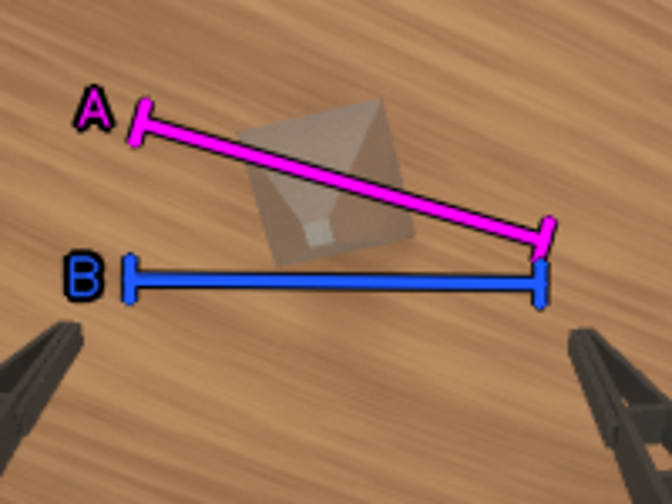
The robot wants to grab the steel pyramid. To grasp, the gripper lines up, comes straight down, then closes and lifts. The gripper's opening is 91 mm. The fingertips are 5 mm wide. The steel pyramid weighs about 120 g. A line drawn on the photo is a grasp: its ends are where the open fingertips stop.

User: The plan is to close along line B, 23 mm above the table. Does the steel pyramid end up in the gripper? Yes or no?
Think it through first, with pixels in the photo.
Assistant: Open fingertips: (129, 279) and (540, 283)
Way in: clear.
Between the pads: nothing. They close 5 mm to the side of it.
Answer: No
